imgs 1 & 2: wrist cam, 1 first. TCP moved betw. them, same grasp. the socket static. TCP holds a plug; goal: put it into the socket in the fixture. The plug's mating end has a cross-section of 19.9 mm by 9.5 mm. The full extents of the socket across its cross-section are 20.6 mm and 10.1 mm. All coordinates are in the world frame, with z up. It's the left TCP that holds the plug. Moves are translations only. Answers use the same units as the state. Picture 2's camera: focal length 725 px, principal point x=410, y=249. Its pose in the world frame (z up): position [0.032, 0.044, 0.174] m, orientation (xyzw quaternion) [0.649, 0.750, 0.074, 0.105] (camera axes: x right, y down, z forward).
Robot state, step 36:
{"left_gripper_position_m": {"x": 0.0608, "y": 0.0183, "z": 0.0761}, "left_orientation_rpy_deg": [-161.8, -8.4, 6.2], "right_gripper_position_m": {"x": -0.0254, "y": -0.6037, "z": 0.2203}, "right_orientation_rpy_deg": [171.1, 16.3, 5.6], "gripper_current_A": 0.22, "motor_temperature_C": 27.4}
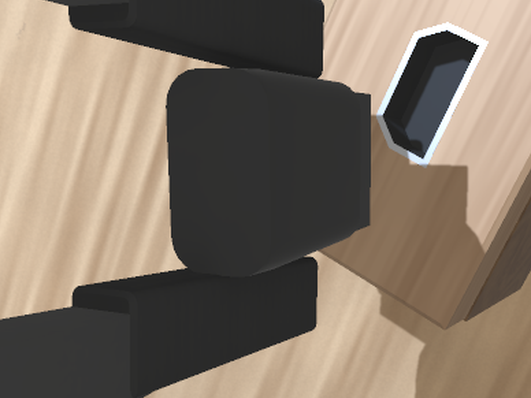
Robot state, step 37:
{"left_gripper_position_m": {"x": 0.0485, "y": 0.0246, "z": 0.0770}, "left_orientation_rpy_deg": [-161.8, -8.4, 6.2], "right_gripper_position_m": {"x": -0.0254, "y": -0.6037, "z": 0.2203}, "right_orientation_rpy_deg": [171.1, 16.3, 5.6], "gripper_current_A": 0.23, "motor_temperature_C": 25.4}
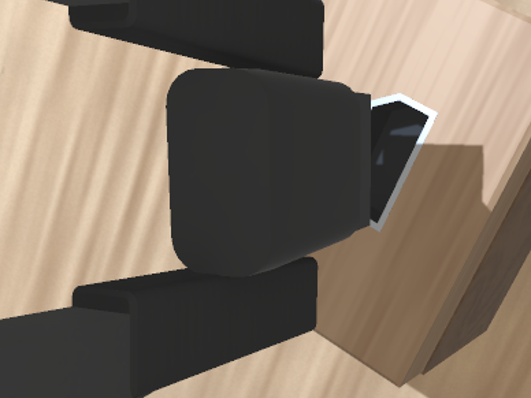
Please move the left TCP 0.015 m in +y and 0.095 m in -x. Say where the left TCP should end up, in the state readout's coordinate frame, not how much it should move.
{"x": -0.0465, "y": 0.0396, "z": 0.0770}

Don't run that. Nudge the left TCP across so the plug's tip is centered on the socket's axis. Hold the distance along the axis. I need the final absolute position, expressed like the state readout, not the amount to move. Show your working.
Now at {"x": 0.0485, "y": 0.0246, "z": 0.0770}
Move by {"x": -0.0008, "y": -0.0001, "z": -0.0001}
x: 0.0485 - 0.0008 = 0.0477
y: 0.0246 - 0.0001 = 0.0245
z: 0.0770 - 0.0001 = 0.0769
Answer: {"x": 0.0477, "y": 0.0245, "z": 0.0769}

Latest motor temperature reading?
25.4 C

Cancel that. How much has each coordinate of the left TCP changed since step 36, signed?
{"x": -0.0123, "y": 0.0063, "z": 0.0009}
